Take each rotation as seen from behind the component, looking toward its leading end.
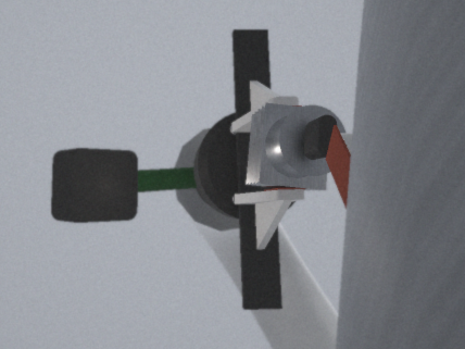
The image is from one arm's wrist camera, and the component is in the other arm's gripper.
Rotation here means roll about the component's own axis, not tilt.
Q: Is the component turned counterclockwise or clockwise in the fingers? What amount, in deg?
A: 7° counterclockwise

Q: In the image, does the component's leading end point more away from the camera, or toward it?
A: toward
